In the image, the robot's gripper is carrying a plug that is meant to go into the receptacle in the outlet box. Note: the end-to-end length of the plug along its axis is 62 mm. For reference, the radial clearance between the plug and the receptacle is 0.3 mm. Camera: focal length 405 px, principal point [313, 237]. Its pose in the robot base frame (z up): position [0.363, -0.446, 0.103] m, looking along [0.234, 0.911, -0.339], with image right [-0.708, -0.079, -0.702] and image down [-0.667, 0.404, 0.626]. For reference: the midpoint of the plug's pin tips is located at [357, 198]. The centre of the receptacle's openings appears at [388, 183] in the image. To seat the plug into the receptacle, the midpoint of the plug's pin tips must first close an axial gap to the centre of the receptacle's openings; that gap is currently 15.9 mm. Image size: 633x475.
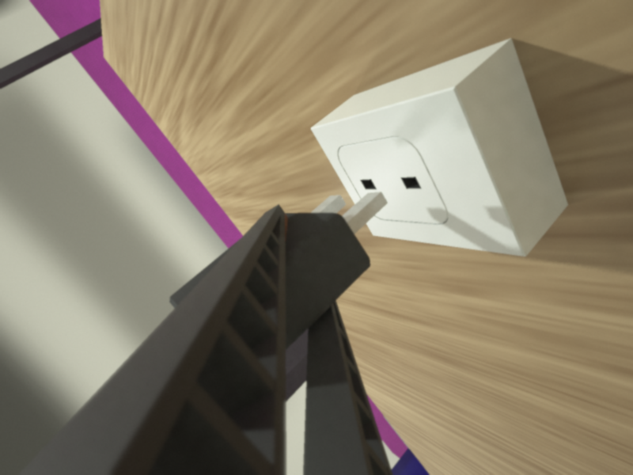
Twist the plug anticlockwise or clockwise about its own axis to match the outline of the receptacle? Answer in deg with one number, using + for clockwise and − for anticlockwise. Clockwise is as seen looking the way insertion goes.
3
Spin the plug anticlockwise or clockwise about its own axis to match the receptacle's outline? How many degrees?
clockwise, 3°
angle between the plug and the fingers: 58°
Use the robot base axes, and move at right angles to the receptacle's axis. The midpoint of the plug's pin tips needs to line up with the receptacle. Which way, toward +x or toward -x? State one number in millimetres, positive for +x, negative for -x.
-1.6
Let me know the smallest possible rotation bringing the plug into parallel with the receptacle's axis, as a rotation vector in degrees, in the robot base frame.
[0, 0, 0]
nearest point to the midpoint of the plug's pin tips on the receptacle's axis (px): [357, 211]
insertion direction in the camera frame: [0.70, -0.63, 0.34]
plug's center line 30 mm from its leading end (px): [287, 260]
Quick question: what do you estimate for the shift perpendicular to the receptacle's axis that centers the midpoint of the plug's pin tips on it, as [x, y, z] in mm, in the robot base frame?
[-1.6, 7.0, 0.0]
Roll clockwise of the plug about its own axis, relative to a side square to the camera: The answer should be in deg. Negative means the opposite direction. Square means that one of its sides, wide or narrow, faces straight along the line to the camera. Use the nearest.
20
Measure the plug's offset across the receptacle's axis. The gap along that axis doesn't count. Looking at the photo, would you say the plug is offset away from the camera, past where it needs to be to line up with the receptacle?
No
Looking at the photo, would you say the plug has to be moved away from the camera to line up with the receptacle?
Yes
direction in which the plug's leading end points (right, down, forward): [0.70, -0.63, 0.34]
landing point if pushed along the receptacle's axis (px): [389, 169]
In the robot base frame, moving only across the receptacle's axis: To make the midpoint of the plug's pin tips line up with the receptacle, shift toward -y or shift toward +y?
+y
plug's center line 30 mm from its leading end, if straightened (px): [287, 260]
